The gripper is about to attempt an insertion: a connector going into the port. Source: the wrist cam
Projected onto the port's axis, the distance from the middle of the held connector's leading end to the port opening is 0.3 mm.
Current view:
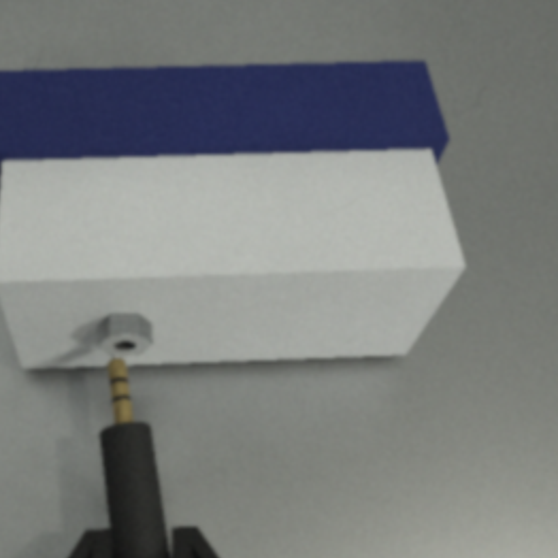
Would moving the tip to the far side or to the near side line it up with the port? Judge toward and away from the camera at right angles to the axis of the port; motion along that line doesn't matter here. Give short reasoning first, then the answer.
Tip at [116, 360], port at [125, 345]
Gap along the axis ≈ 0.3 mm
Pushed straight in, it lands at [115, 358]
Its miss has a component of 12.9 px to the far side
Scale that way ≈ 2.25 px/mm
Offset = 12.9 / 2.25 = 5.7 mm
So: Near side
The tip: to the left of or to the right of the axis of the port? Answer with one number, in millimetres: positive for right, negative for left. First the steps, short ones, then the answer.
Tip at [116, 360], port at [125, 345]
Gap along the axis ≈ 0.3 mm
Pushed straight in, it lands at [115, 358]
Its miss has a component of 9.4 px left
Scale that way ≈ 5.36 px/mm
Offset = 9.4 / 5.36 = 1.8 mm
So: -1.8
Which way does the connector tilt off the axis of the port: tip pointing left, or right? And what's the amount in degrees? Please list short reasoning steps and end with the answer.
Tip at [116, 360]
30 mm back along its center line: [137, 521]
If it were straight, that would be at [119, 523]
The difference has a component of 18.1 px right
At about 5.9 px/mm, that's 18.1 / 5.9 = 3.1 mm
Its rear end leans asin(3.1 / 30) = 6° that way, so its tip points left
So: Left, 6 degrees
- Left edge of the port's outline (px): [113, 346]
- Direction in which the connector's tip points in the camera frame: [-0.15, -0.84, 0.52]
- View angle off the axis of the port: 65 degrees
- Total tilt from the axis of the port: 6 degrees
